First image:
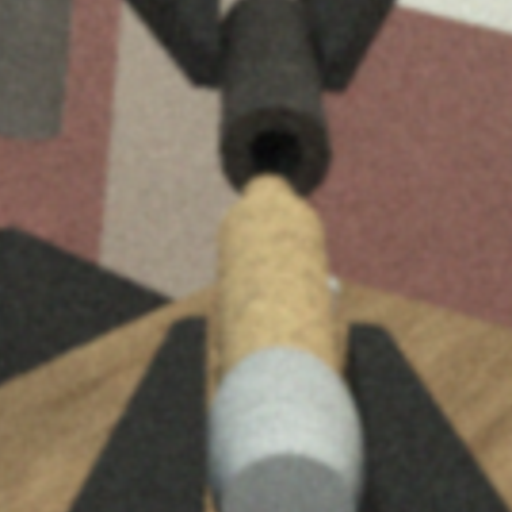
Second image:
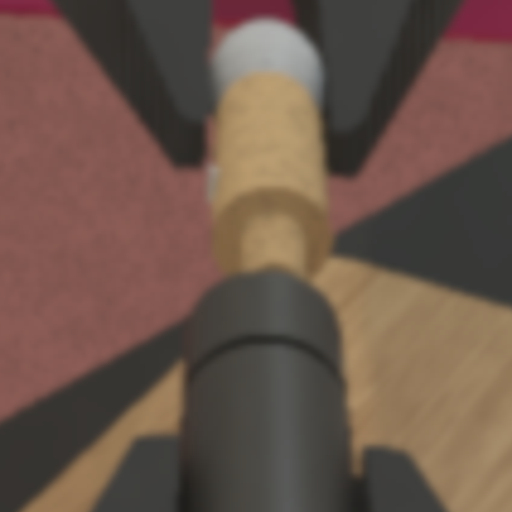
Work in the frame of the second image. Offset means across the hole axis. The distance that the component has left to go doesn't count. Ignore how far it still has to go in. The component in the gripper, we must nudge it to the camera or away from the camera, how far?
To the camera, 1.1 mm.
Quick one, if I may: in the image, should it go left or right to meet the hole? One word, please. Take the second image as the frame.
left
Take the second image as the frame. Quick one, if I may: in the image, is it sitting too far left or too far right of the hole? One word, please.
right
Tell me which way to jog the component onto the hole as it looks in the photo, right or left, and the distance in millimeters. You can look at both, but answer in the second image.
Left, 1.0 millimeters
